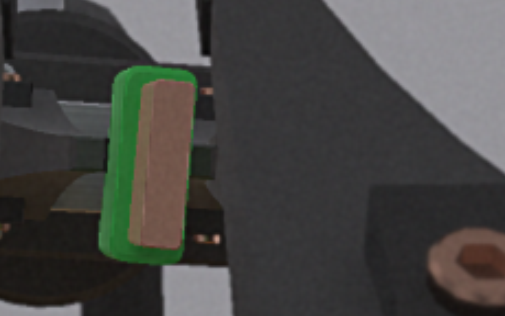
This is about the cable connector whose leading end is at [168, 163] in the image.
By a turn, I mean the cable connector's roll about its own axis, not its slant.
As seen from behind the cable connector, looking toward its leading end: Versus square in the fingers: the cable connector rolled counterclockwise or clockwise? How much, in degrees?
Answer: Counterclockwise, 2°
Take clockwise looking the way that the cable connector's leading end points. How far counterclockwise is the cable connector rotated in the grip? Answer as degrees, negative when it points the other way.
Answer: 2
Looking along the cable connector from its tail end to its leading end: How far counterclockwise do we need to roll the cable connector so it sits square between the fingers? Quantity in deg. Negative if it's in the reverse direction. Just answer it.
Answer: -2
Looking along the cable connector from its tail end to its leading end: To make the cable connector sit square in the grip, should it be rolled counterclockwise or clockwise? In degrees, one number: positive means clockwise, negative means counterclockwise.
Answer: 2
